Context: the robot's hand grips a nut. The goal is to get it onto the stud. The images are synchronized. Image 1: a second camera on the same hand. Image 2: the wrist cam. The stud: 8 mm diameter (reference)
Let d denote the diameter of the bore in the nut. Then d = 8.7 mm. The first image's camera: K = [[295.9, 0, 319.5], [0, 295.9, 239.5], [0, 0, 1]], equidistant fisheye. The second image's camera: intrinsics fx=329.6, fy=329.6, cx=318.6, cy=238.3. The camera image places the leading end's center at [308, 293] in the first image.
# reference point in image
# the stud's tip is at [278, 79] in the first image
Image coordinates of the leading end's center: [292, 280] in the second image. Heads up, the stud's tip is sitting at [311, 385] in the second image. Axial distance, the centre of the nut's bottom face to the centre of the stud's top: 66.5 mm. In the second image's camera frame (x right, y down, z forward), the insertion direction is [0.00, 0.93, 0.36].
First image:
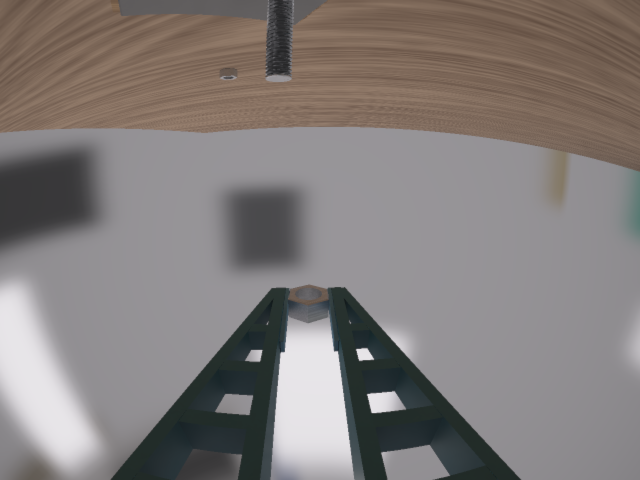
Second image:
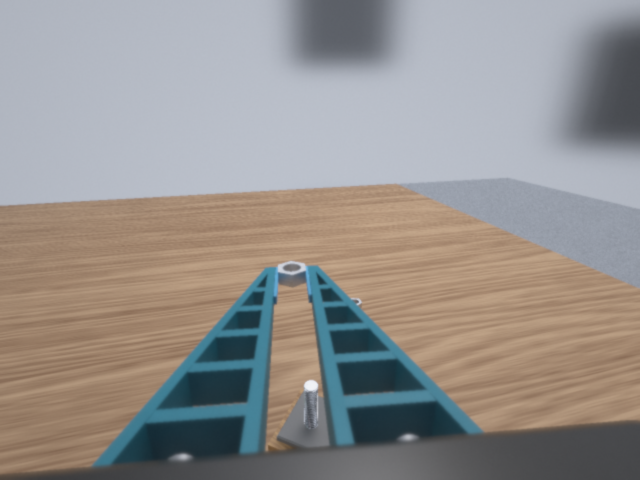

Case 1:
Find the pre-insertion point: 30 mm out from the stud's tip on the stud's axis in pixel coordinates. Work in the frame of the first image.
[278, 179]
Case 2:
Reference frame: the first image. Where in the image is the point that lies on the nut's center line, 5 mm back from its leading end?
[308, 306]
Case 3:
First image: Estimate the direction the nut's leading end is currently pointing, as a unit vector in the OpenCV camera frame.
[0.01, -0.96, -0.29]
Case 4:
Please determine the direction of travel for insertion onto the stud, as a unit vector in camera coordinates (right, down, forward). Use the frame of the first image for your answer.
[0.01, -0.96, -0.29]
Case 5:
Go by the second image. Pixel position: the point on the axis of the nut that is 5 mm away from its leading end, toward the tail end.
[291, 270]
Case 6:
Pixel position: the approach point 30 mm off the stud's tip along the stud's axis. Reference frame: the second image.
[310, 341]
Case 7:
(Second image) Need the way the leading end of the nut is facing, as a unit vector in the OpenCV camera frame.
[0.00, 0.93, 0.36]
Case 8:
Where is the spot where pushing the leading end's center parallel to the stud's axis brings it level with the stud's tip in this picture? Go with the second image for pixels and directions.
[295, 387]
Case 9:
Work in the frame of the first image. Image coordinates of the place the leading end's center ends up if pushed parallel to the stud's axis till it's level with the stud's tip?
[308, 78]
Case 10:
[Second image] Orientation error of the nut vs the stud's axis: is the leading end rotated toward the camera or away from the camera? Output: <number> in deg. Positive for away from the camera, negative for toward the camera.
0.0
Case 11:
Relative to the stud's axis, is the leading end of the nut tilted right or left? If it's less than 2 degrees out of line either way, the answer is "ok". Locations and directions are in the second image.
ok
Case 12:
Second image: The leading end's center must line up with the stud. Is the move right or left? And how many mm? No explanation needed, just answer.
right, 8.5 mm
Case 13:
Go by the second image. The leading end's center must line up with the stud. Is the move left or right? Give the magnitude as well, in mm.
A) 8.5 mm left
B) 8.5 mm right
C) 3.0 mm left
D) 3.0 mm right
B
